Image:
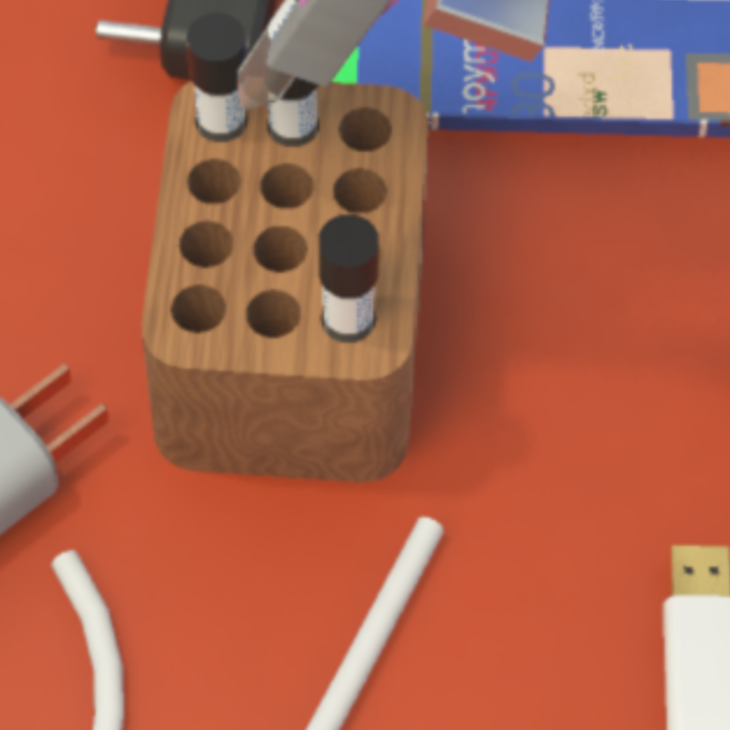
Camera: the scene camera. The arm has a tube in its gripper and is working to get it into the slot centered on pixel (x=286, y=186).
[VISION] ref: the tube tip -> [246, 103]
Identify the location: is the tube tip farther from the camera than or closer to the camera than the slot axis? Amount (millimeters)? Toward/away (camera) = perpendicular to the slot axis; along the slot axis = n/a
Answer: Farther, 0.7 mm

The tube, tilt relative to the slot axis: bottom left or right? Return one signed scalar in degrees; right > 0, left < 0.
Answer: -21

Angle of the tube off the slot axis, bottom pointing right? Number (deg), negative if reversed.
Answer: -21
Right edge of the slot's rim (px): [313, 185]
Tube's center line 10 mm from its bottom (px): [263, 79]
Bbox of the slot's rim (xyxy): [259, 163, 313, 209]
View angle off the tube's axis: 36°
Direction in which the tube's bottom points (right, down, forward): [-0.37, 0.50, 0.78]
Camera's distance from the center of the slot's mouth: 61.0 cm
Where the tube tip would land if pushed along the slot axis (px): [250, 185]
